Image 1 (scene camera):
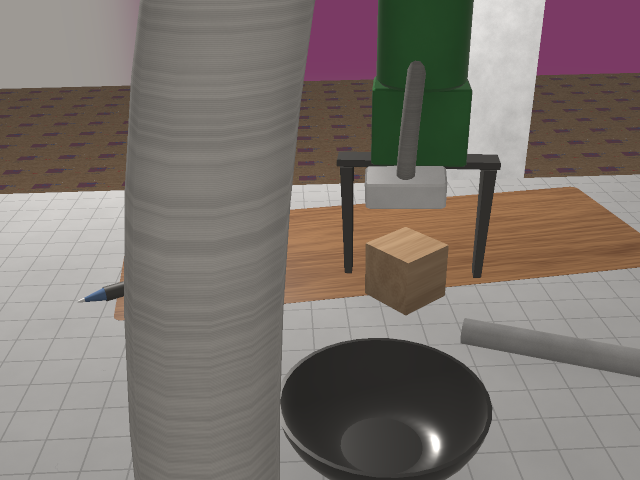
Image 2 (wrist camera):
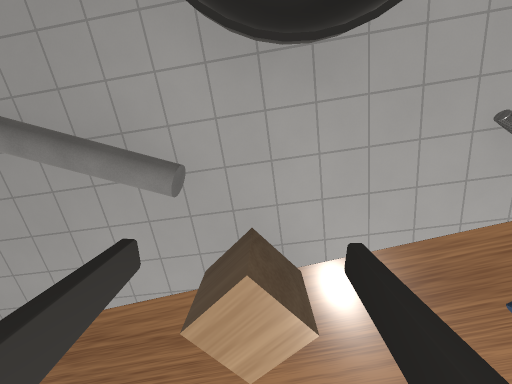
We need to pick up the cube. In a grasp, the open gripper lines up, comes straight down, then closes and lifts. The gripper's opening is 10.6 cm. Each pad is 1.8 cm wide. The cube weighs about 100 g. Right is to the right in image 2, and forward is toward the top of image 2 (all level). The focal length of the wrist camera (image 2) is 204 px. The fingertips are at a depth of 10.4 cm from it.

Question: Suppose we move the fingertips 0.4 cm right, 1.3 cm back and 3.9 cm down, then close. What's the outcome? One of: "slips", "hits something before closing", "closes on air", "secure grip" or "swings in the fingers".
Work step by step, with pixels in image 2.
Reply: Open fingertips: [178, 238] and [326, 241]
Their height above the table: 1.3 cm
Way in: clear.
The fingers overlap it by 4.2 cm from their tips.
They meet a corner or a slope.
That's too steep for friction to hold.
Answer: slips
